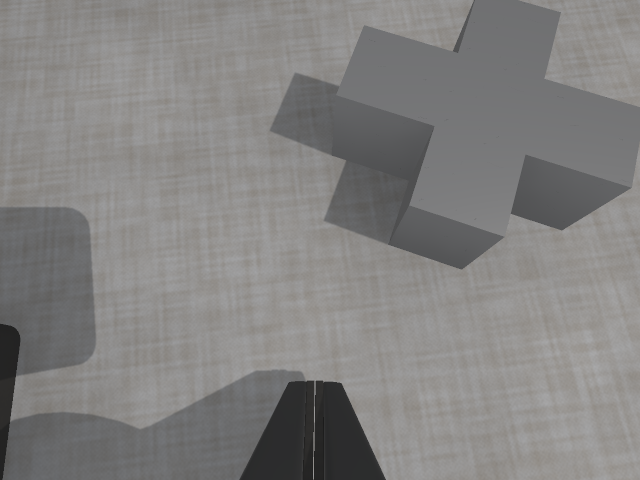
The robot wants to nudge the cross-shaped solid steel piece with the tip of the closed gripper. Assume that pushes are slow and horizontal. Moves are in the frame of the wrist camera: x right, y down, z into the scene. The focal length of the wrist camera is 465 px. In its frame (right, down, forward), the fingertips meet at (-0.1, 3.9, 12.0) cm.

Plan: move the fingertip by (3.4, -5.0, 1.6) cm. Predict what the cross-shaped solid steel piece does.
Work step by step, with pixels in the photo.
The push goes from (314, 389) to (431, 199).
In the photo, it goes mostly up.
The center of mass is at (469, 134). Projected to the push's height, it's at (467, 139).
The push's line passes through the center of mass.
Pushing up, through the center of mass, slides it with almost no turn.
Answer: It slides along with almost no turn.

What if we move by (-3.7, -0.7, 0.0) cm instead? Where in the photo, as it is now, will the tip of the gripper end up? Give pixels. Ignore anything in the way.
(169, 360)

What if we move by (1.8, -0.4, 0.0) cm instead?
(383, 375)
